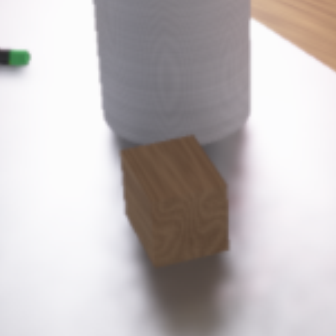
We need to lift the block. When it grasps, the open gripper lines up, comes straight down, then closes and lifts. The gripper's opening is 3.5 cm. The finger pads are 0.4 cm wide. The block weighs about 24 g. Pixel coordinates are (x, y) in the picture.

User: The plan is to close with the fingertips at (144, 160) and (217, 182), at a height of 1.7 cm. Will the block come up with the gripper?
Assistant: No.
